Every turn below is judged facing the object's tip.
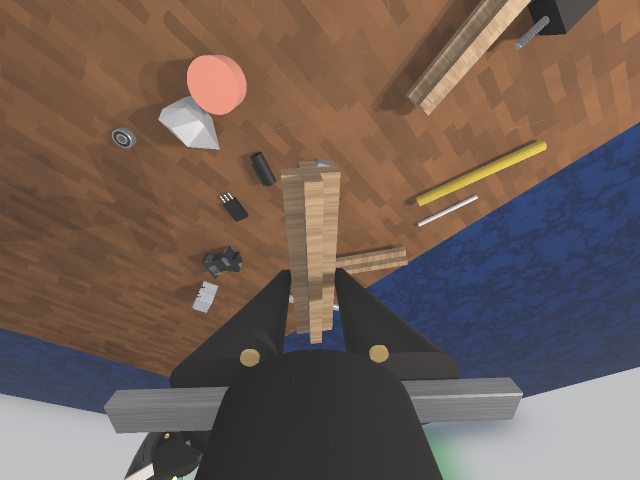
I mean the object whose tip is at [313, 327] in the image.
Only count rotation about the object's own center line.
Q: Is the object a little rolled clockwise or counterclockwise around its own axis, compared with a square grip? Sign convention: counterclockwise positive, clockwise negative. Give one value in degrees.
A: -6.4
